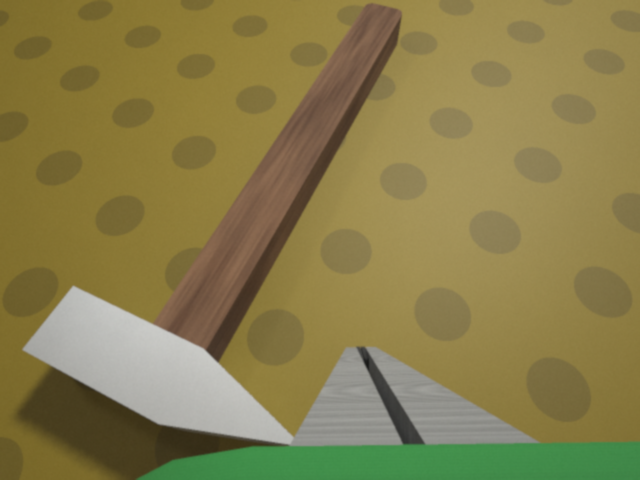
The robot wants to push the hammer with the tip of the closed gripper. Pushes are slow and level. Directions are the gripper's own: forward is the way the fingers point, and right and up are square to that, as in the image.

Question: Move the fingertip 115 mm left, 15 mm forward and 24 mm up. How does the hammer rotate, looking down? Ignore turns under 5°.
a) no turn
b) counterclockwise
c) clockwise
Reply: b

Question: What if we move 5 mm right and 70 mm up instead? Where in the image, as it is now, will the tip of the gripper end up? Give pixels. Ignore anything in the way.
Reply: (370, 173)
